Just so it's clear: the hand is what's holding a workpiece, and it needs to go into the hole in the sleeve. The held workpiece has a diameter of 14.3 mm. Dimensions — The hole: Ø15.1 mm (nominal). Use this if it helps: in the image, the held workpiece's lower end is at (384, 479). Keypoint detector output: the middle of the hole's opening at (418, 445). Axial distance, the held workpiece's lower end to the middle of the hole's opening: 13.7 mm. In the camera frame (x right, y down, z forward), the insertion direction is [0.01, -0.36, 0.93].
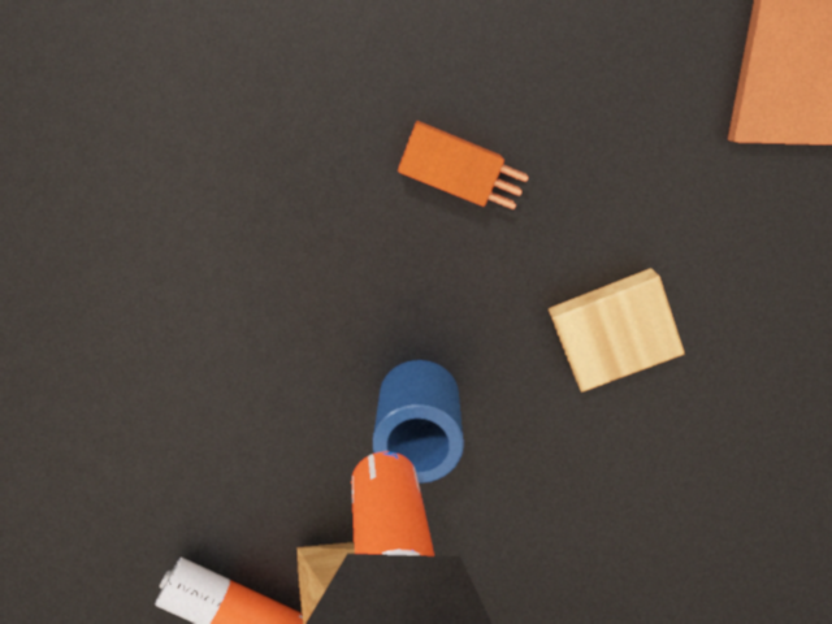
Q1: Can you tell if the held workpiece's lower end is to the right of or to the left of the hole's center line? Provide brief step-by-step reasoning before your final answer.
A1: Tip at (384, 479), hole at (418, 445)
Gap along the axis ≈ 13.7 mm
Pushed straight in, it lands at (387, 446)
Its miss has a component of 30.0 px left
Scale that way ≈ 4.17 px/mm
Offset = 30.0 / 4.17 = 7.2 mm
Final answer: Left
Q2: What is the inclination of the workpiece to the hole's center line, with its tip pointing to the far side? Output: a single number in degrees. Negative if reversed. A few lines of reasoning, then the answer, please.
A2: Tip at (384, 479)
20 mm back along its center line: (391, 536)
If it were straight, that would be at (377, 541)
The difference has a component of 5.5 px to the near side
At about 4.22 px/mm, that's 5.5 / 4.22 = 1.3 mm
Its back end leans asin(1.3 / 20) = 4° that way, so its tip points to the far side
Final answer: +4
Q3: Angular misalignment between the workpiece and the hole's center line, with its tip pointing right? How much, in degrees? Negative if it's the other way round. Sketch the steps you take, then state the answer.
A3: Tip at (384, 479)
20 mm back along its center line: (391, 536)
If it were straight, that would be at (377, 541)
The difference has a component of 13.5 px right
At about 5.21 px/mm, that's 13.5 / 5.21 = 2.6 mm
Its back end leans asin(2.6 / 20) = 7° that way, so its tip points left
Final answer: -7
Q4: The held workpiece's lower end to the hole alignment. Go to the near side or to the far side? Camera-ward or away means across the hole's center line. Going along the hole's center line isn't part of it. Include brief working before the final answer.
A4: Tip at (384, 479), hole at (418, 445)
Gap along the axis ≈ 13.7 mm
Pushed straight in, it lands at (387, 446)
Its miss has a component of 2.2 px to the far side
Scale that way ≈ 3.59 px/mm
Offset = 2.2 / 3.59 = 0.6 mm
Final answer: Near side
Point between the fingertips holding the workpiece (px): (402, 610)
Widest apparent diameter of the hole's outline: 63 px
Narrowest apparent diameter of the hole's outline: 54 px
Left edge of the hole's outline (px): (386, 443)
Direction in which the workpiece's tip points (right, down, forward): [-0.12, -0.30, 0.95]
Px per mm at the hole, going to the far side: 3.6
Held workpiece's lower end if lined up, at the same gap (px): (417, 479)
